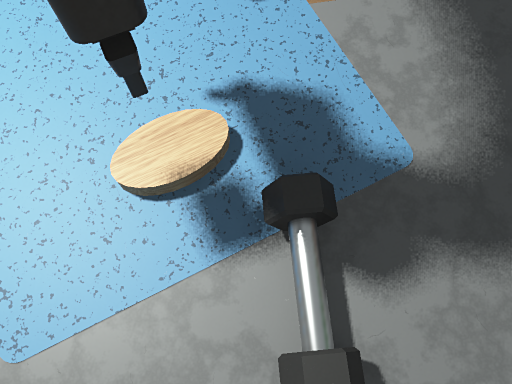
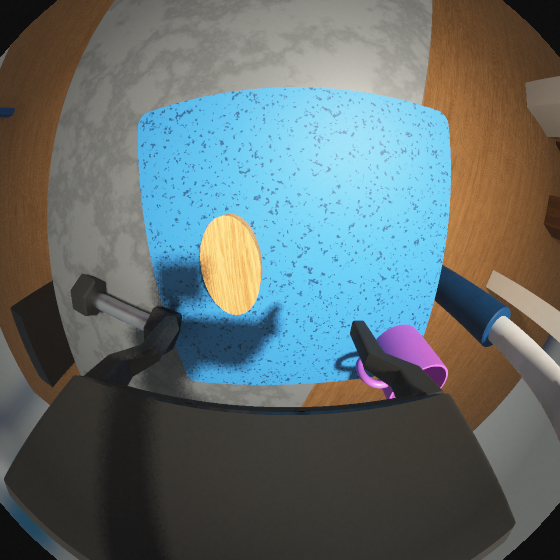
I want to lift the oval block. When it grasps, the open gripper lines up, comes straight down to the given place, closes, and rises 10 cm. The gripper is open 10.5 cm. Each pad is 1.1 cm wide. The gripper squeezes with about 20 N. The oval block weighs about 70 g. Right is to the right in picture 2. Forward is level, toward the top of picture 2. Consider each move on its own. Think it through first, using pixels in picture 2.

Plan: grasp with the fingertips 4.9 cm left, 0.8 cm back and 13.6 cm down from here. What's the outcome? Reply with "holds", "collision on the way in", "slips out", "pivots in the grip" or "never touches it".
Open fingertips: [188, 265] and [275, 265]
Their height above the table: -0.5 cm
Way in: a finger hits the table at [280, 262].
Answer: collision on the way in

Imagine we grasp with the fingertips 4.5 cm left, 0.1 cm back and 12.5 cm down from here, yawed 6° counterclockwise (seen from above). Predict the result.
Open fingertips: [188, 267] and [277, 257]
Their height above the table: 0.6 cm
Way in: clear.
The fingers overlap it by 1.4 cm from their tips.
Width at the pads: 6.4 cm
Once gripped, the pads press on it head-on.
Weight: about 70 g
Center of mass: [231, 265], 0.3 cm horizontally from the middle of where it's gripped
The pads can hold that.
Answer: It's held firmly, and lifts cleanly.
